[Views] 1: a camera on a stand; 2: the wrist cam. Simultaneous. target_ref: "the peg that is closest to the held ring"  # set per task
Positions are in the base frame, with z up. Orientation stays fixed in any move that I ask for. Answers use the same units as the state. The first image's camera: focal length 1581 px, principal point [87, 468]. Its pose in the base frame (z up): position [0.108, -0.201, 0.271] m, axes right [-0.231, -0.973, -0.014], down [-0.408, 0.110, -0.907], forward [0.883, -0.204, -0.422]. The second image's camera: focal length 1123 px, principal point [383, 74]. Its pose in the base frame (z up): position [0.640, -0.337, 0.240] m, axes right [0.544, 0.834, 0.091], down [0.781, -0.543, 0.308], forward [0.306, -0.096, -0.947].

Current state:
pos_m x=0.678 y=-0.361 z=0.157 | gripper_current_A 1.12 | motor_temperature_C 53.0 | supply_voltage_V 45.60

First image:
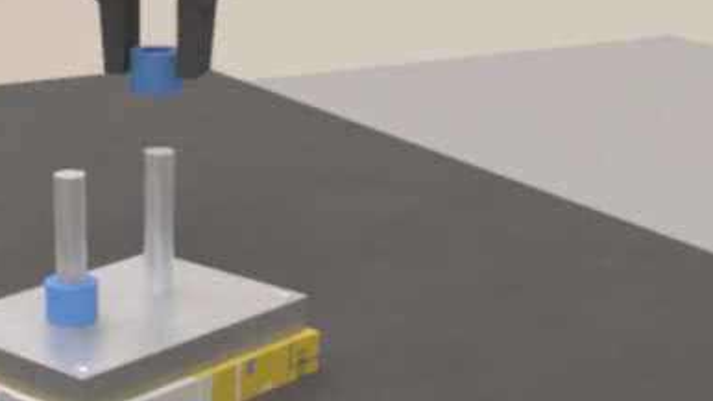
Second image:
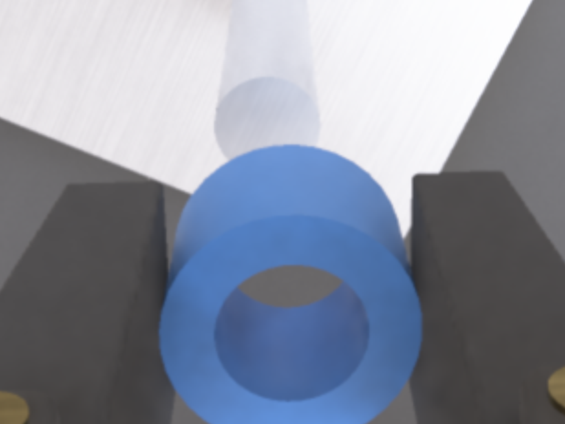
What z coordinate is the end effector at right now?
0.157 m
